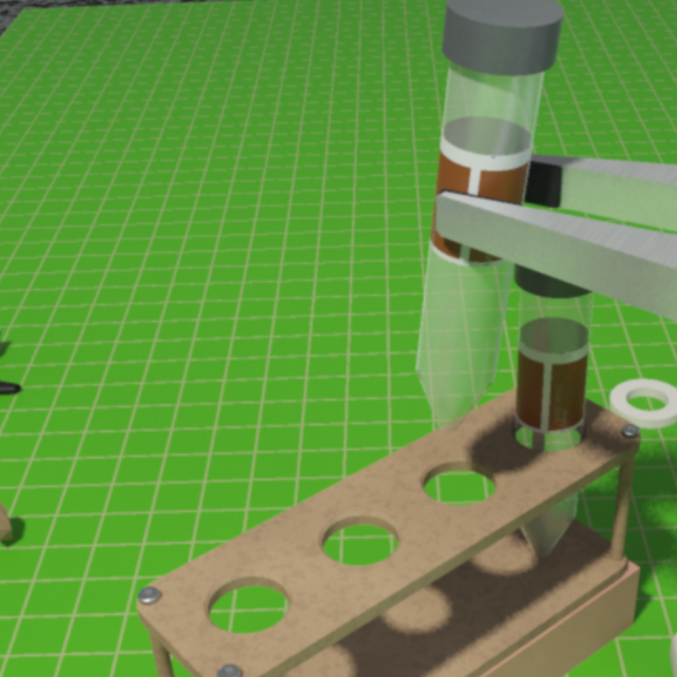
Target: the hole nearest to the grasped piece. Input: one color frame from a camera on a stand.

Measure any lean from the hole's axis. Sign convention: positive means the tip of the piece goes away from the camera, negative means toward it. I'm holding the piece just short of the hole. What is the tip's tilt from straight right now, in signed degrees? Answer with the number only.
3
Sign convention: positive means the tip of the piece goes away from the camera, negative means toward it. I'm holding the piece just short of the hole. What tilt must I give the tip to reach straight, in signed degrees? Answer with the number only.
-3
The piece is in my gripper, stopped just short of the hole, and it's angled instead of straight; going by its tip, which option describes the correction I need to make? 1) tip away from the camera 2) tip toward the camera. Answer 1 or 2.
2
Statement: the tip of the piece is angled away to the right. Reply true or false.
false
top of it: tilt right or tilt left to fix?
left
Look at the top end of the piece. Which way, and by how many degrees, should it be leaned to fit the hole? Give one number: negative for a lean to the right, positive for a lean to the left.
+6°
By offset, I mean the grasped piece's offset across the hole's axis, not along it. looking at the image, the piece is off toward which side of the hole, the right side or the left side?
the left side
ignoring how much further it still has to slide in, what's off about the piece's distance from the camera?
it's too close
